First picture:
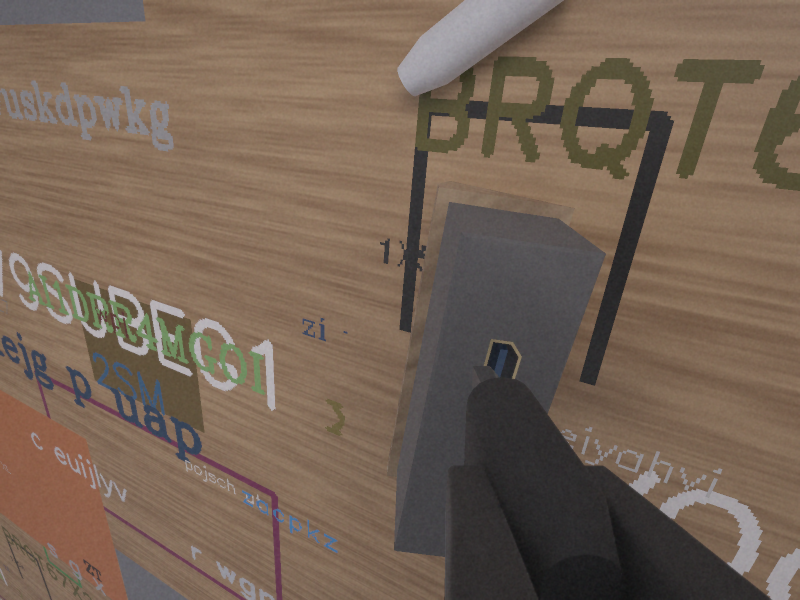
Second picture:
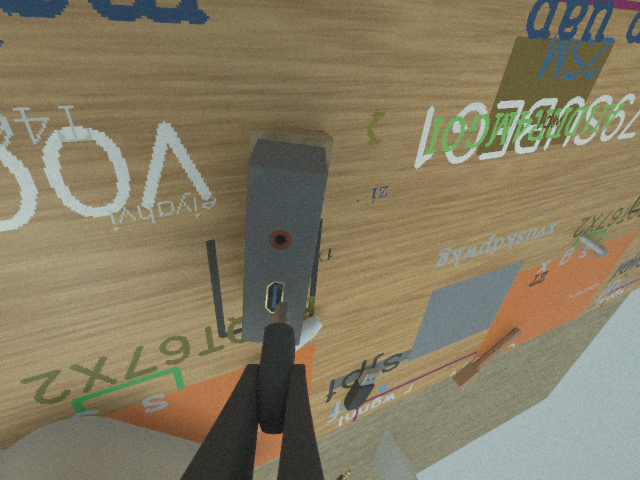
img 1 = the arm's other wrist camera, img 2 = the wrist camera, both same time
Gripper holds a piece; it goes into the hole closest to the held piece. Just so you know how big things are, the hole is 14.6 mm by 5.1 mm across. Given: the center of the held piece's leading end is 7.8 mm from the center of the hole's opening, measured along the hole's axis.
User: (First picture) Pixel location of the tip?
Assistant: (484, 405)
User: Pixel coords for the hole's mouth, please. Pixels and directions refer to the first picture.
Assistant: (497, 378)
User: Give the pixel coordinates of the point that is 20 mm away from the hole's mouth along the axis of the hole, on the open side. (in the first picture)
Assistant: (524, 463)
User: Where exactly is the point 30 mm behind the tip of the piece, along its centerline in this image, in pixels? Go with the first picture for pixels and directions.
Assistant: (549, 553)
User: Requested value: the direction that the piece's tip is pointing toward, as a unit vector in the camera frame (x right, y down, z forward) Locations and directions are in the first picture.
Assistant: [-0.01, -0.22, 0.97]
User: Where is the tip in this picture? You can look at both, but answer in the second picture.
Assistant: (282, 313)
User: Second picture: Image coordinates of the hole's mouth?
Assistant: (274, 297)
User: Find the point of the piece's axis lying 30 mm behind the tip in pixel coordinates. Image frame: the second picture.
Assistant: (274, 402)
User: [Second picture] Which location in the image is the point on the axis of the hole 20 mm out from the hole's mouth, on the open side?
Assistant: (269, 341)
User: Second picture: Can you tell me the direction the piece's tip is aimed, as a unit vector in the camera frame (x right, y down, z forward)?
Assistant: [0.01, -0.71, 0.71]
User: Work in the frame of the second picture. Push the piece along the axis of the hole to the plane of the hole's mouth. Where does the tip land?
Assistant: (284, 297)
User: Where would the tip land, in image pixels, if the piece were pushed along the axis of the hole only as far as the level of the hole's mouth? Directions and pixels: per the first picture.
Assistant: (477, 377)
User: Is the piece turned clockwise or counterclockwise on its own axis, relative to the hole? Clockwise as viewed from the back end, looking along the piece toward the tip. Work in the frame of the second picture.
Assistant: counterclockwise
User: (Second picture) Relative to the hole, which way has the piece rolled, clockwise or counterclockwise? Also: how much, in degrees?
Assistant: counterclockwise, 8.3°
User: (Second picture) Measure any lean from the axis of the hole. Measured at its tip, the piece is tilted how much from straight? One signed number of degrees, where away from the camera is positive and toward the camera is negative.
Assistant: -11.5°
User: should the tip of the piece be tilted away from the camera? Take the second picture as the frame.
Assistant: yes
